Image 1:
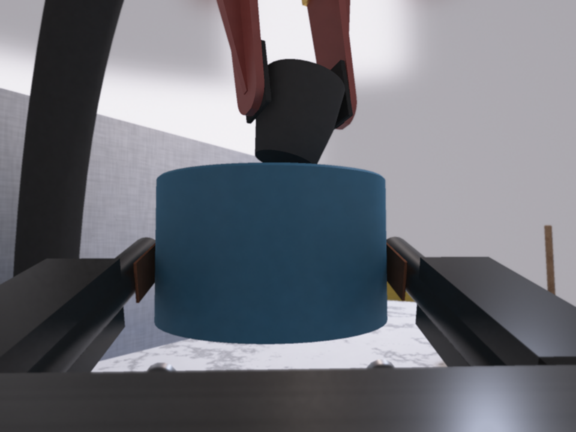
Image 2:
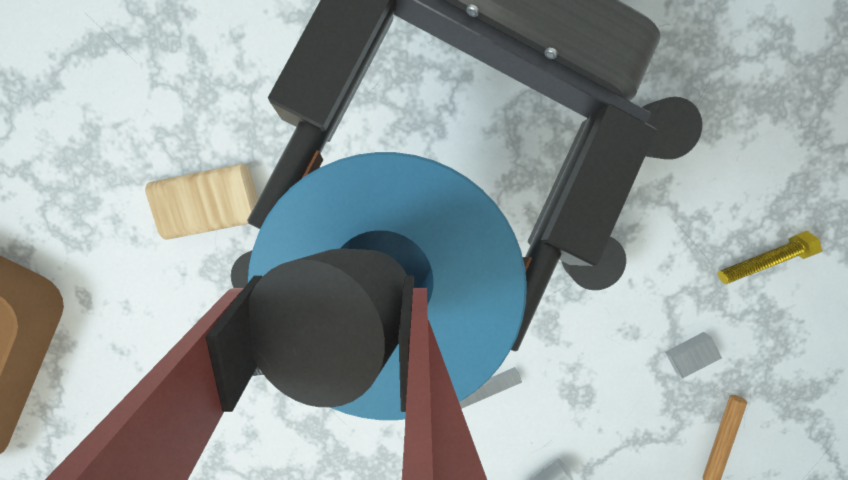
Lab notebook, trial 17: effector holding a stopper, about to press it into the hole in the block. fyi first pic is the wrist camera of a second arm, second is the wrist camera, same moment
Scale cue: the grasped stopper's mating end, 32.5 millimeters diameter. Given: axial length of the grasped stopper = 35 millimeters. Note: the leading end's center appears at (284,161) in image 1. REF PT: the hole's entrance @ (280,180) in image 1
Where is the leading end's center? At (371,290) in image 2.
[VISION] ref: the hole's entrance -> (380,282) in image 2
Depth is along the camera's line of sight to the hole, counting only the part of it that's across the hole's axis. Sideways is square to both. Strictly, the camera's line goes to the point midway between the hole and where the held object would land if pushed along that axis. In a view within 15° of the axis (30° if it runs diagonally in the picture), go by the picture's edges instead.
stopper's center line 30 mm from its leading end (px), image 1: (301,94)
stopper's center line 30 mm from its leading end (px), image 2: (322,327)
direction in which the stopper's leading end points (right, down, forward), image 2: [0.26, -0.16, 0.95]
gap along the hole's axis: 8 mm
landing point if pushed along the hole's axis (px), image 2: (374,283)
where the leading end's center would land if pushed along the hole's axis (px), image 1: (284,181)

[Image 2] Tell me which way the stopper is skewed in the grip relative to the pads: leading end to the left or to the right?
right

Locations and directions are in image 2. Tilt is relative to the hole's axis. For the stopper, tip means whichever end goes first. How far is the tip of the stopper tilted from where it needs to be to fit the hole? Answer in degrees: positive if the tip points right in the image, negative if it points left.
+14.2°

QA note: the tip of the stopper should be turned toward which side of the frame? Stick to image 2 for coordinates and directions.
Left

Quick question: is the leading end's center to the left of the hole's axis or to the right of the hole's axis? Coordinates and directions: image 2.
left

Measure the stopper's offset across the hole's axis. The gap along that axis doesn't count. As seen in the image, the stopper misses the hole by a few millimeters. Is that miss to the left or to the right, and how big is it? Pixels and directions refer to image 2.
To the left, 2 mm

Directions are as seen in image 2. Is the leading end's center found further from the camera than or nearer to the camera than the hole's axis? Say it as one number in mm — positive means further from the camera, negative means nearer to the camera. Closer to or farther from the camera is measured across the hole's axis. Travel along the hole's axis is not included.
+1

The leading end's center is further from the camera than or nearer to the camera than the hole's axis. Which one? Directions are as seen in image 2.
further
